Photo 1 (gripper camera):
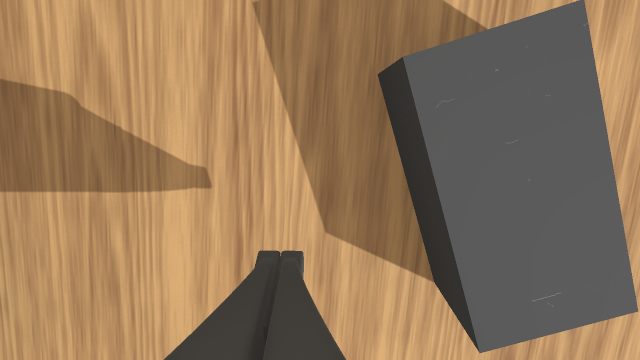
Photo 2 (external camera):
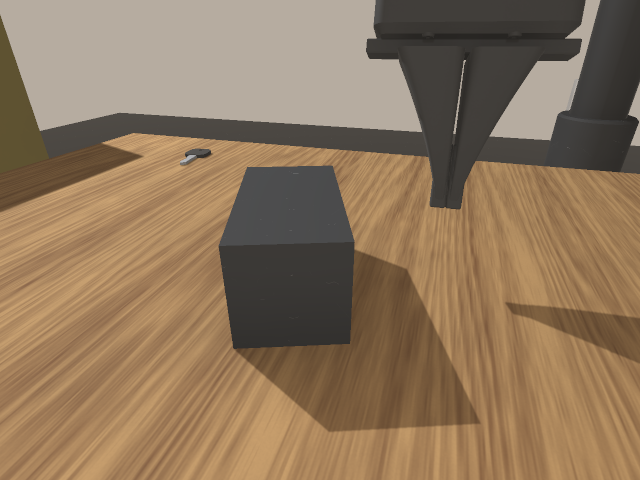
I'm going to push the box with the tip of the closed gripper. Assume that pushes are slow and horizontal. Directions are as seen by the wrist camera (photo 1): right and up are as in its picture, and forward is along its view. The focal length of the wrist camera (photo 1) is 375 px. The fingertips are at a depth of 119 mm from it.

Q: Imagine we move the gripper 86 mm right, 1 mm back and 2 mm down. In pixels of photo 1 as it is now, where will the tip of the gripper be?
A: (555, 266)

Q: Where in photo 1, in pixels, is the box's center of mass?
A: (490, 176)

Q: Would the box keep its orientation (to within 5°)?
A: No.
